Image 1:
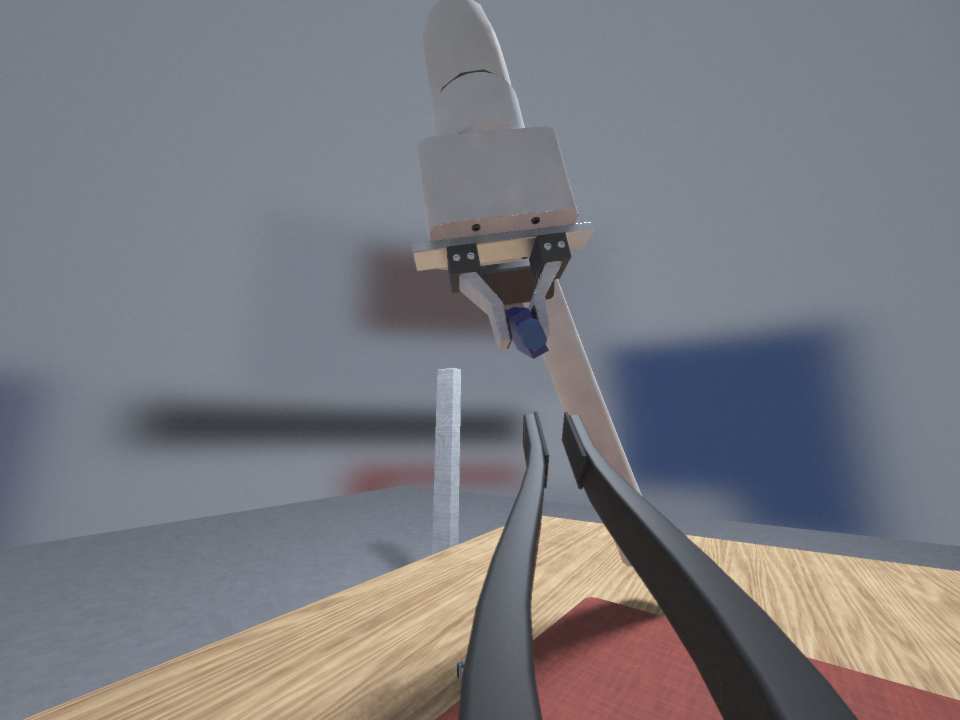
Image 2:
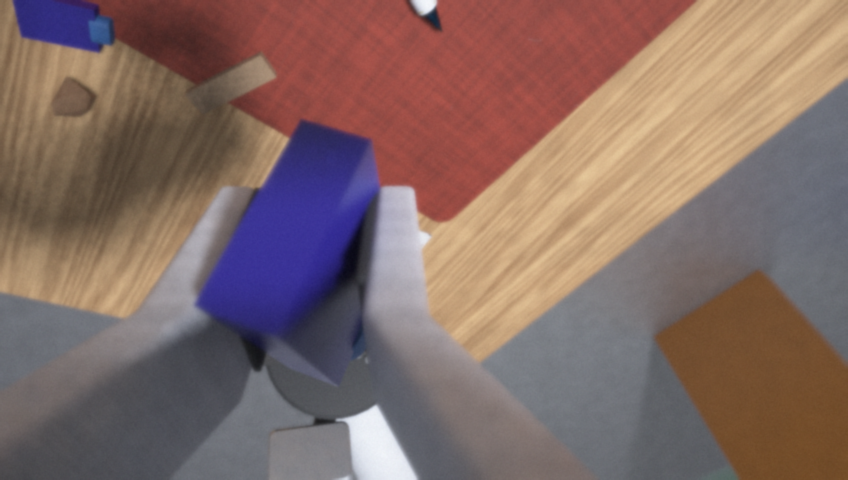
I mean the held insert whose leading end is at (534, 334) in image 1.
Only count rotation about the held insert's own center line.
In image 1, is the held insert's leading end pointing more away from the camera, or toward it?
Toward

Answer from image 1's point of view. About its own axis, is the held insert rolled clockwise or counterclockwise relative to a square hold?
Counterclockwise

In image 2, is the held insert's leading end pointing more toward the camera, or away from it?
Away

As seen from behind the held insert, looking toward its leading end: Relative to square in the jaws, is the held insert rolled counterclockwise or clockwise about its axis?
Clockwise
